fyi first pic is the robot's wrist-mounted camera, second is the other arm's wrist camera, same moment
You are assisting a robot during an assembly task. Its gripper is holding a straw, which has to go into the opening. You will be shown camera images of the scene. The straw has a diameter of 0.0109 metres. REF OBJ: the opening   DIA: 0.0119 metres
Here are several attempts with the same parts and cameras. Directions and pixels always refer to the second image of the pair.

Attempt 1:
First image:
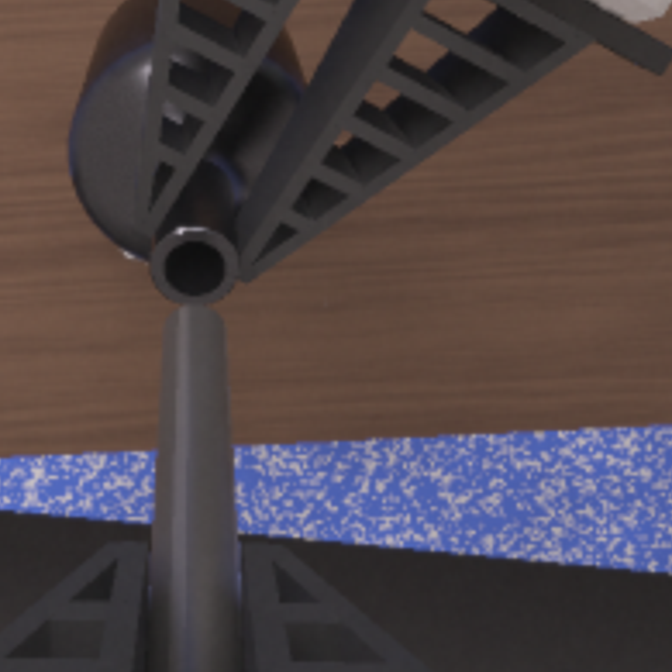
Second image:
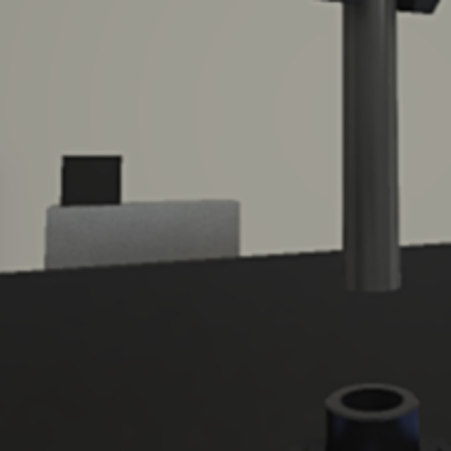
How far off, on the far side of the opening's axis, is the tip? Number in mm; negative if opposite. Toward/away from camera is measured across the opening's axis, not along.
0.0

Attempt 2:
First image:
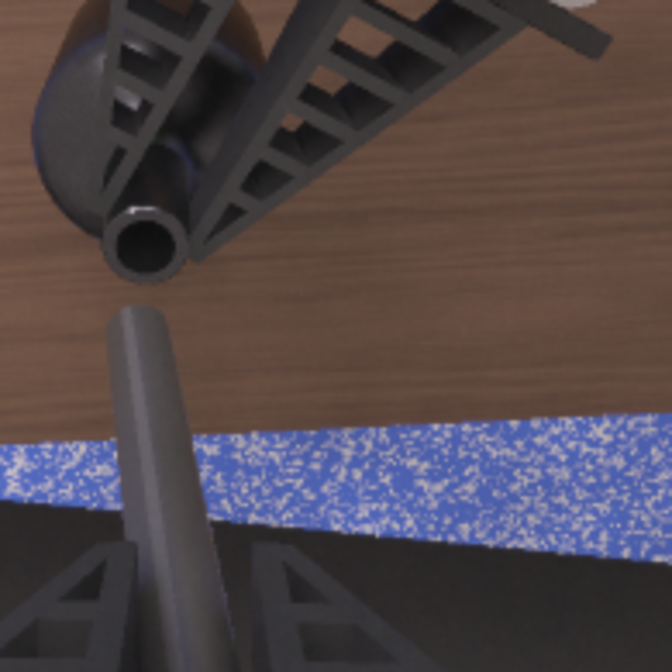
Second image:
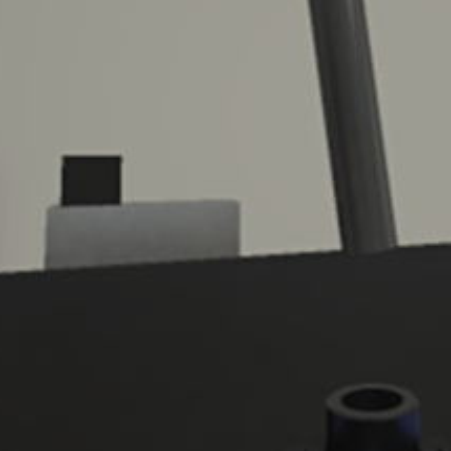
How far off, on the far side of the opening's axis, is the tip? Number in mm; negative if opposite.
0.4

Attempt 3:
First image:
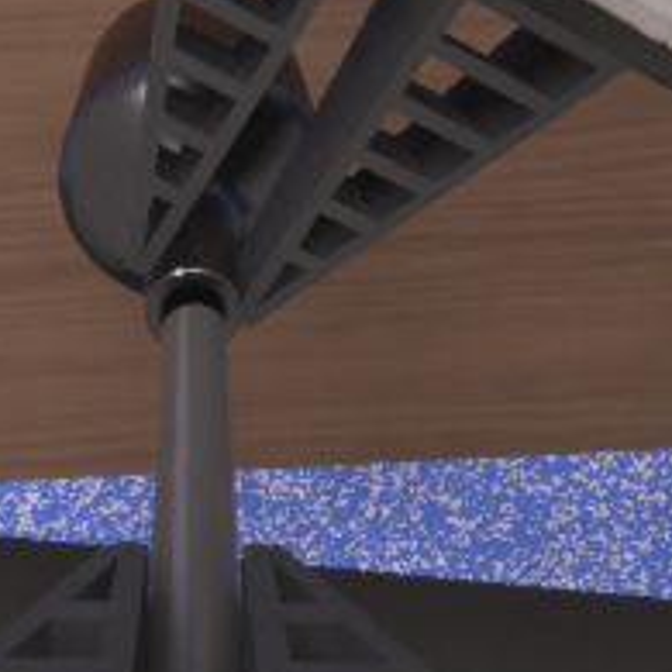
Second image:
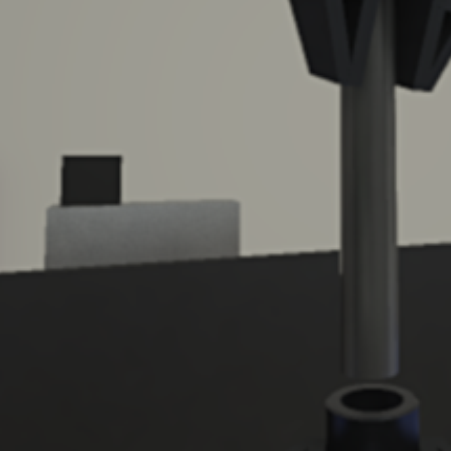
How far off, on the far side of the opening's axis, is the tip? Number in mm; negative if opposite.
0.2

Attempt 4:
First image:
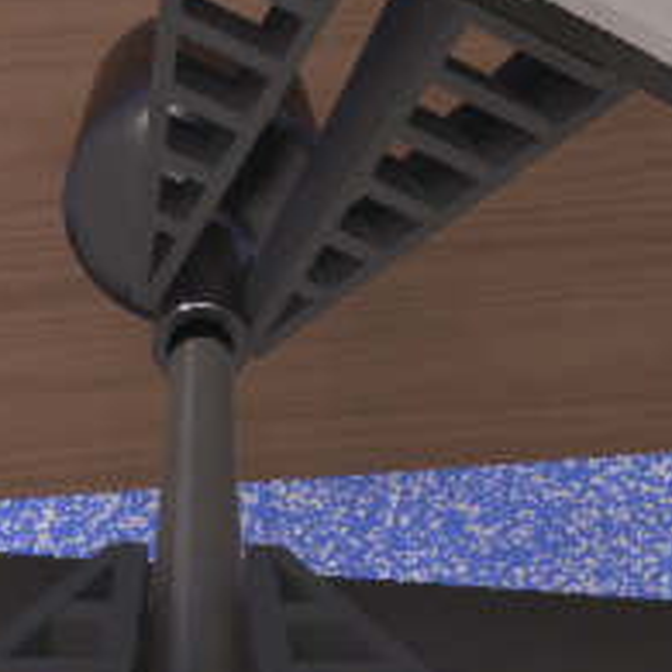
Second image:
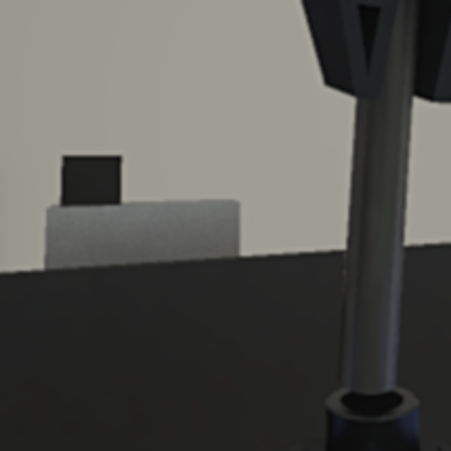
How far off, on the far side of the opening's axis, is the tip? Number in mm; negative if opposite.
1.5
